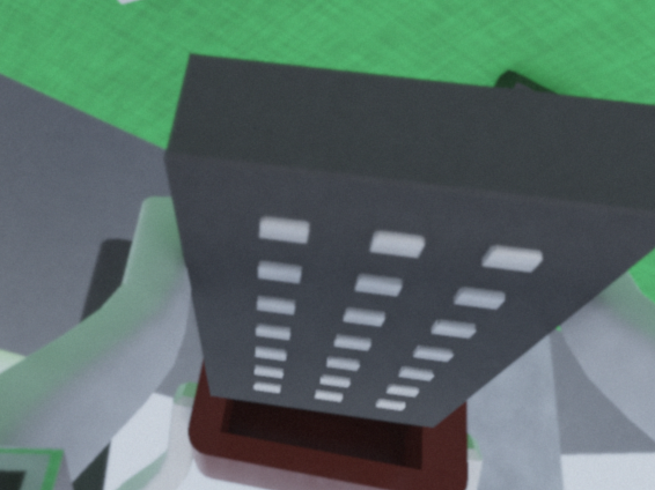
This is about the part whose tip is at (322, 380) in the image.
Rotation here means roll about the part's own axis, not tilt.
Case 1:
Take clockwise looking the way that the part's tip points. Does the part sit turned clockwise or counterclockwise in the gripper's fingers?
Clockwise
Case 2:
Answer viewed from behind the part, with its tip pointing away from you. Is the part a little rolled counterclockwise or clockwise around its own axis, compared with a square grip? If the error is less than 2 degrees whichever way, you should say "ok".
Clockwise
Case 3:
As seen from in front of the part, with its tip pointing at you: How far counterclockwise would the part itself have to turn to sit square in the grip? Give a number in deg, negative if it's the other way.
-6
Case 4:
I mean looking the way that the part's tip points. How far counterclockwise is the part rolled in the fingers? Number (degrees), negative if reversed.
-6
